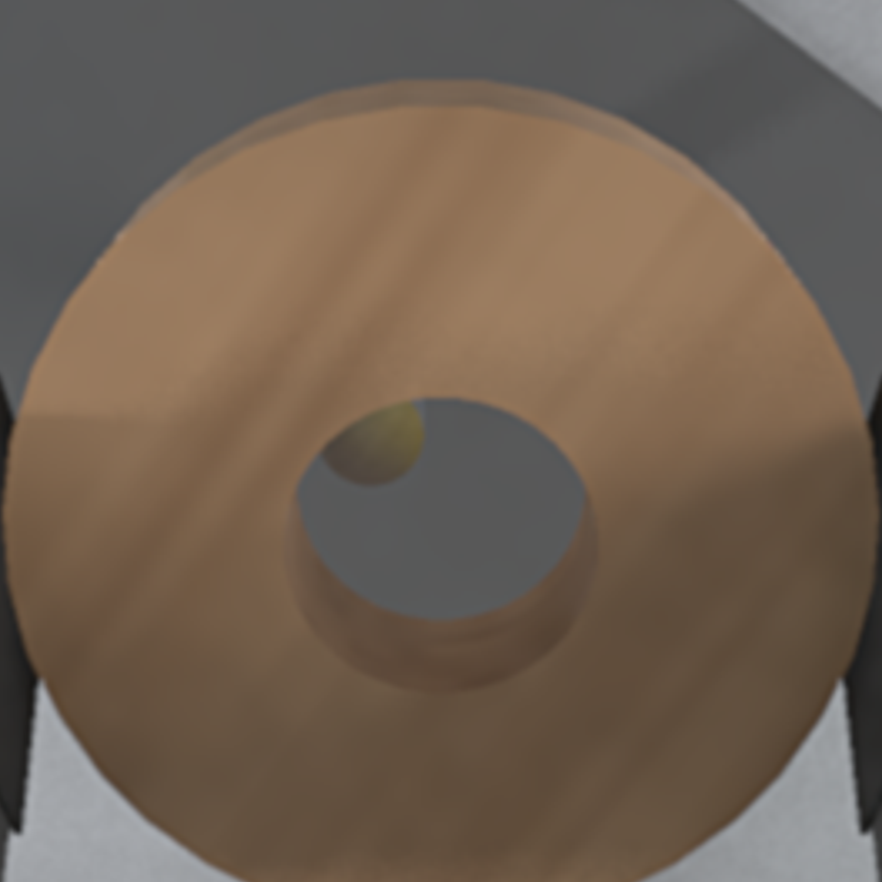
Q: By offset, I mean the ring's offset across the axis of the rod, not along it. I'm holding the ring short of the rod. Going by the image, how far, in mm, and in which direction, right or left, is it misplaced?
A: 5 mm, right

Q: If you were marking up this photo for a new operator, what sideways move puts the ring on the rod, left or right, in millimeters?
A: Left, 5 mm

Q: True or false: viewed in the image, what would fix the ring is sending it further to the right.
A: False
